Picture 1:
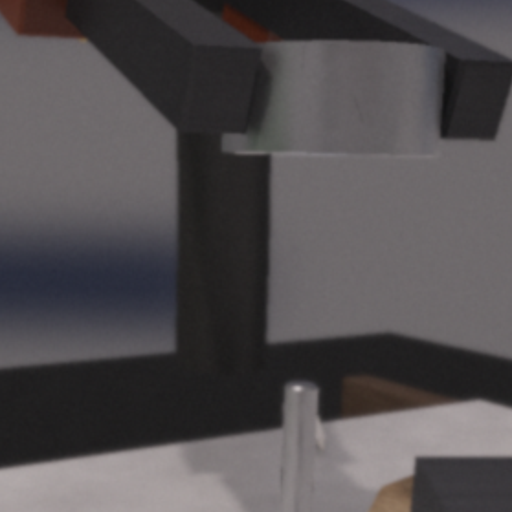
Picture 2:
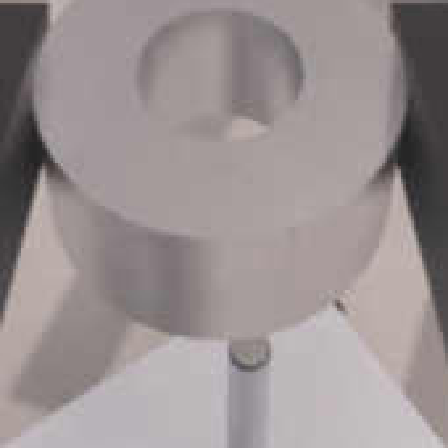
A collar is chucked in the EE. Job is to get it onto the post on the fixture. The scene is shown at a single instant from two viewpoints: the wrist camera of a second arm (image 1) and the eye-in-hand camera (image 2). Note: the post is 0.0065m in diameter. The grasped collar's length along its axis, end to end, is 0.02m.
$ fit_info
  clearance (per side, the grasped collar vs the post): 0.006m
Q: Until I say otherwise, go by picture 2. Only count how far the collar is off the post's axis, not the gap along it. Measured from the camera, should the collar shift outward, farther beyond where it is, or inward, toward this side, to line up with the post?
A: Outward
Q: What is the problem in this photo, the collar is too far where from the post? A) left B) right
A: A
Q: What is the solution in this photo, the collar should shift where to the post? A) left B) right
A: B
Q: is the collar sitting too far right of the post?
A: no
